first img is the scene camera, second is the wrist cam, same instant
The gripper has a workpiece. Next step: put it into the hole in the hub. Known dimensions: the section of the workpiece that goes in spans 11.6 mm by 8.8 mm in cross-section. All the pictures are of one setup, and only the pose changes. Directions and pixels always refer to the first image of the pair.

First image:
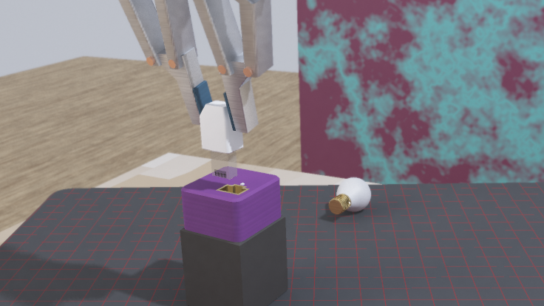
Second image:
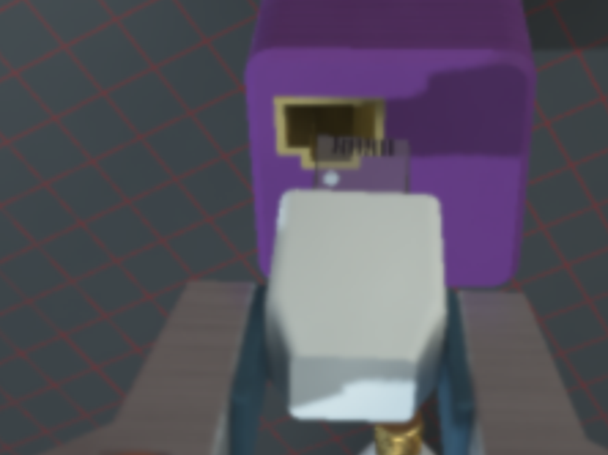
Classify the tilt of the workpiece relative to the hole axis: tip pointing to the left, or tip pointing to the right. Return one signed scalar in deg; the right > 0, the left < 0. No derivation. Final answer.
0.4

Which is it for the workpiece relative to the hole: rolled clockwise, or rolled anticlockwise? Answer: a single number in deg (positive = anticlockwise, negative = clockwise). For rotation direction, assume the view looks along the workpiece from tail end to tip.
-2.4

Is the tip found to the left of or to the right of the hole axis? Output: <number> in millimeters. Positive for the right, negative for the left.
-3.7
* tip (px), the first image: (224, 175)
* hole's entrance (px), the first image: (232, 189)
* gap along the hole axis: 6.9 mm

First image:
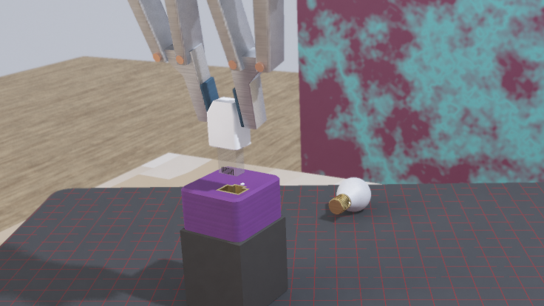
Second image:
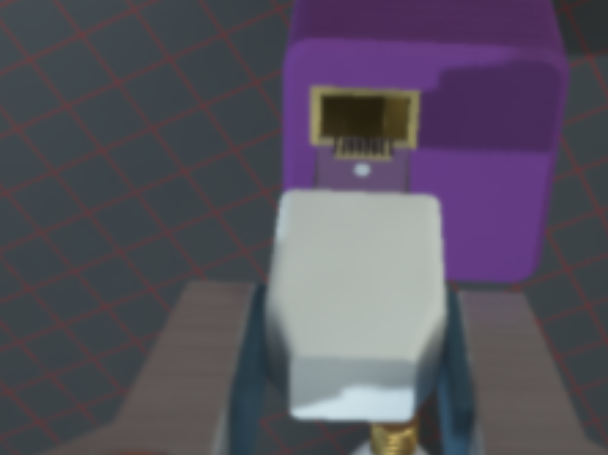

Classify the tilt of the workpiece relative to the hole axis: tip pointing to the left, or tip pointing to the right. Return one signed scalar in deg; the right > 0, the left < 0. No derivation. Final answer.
0.0

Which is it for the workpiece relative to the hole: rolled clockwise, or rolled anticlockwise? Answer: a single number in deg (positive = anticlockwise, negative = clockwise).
0.0

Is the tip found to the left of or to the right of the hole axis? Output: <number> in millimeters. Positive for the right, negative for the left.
0.0
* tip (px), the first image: (231, 172)
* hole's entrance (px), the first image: (232, 189)
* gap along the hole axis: 9.2 mm

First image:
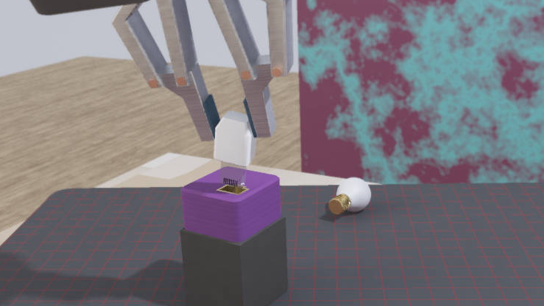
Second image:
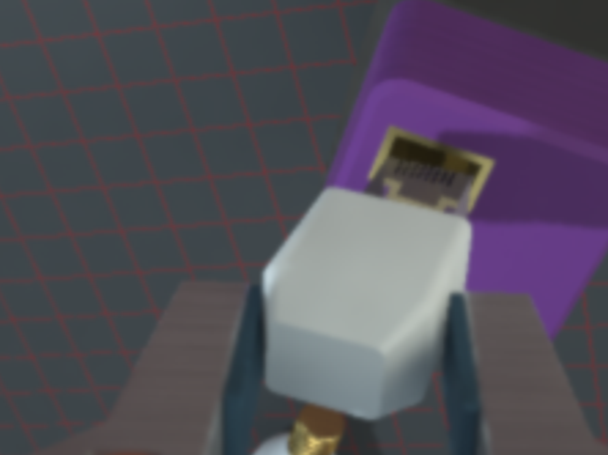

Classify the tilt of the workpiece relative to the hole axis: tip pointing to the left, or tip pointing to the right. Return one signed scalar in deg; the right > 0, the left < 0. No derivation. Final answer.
-6.6

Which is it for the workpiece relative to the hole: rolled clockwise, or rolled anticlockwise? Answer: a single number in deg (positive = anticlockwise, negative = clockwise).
15.4

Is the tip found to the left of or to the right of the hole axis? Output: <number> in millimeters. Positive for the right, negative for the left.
0.1
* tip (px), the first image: (232, 182)
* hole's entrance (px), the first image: (232, 189)
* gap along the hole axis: 3.7 mm

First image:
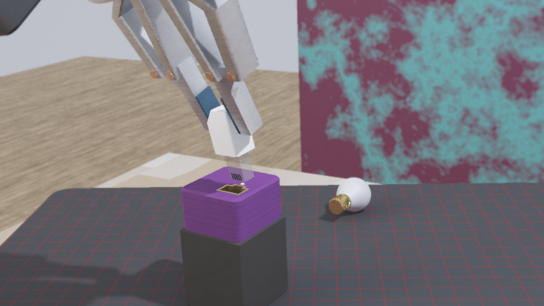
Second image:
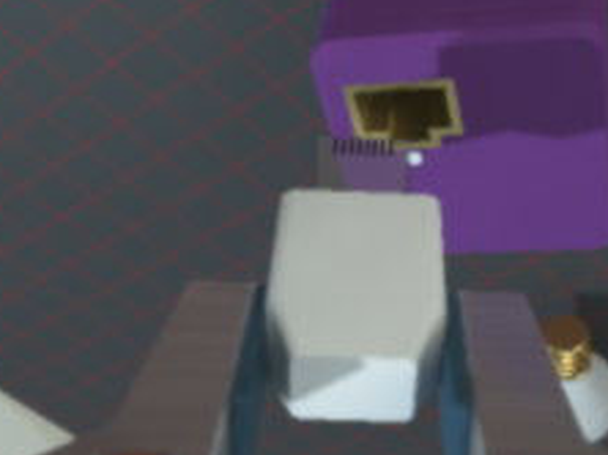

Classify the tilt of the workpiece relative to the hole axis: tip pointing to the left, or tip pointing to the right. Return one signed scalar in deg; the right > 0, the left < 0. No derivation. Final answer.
10.9

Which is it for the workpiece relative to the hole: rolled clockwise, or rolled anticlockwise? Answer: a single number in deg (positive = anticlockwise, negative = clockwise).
-13.0

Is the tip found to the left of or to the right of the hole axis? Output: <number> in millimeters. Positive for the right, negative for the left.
5.3
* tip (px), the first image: (242, 178)
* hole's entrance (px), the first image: (232, 189)
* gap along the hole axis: 6.4 mm

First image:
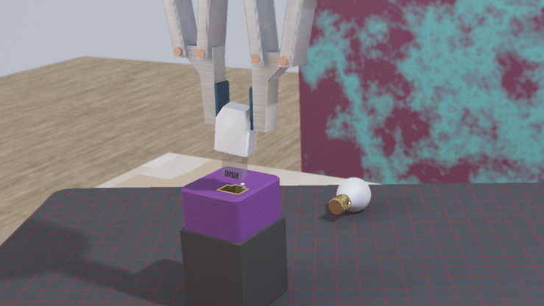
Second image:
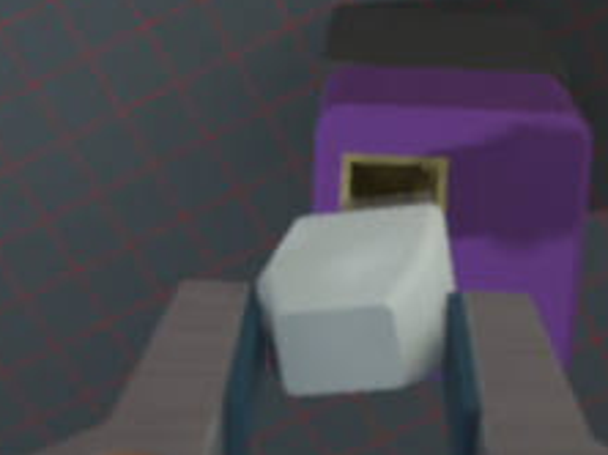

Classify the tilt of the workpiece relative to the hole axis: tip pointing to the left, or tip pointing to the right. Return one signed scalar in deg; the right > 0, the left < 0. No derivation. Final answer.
-5.7

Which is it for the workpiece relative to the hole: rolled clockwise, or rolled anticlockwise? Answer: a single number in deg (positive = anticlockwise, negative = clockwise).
11.6

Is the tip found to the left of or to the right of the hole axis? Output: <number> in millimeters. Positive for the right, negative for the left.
1.1
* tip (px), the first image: (234, 176)
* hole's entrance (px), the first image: (232, 189)
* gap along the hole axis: 7.0 mm
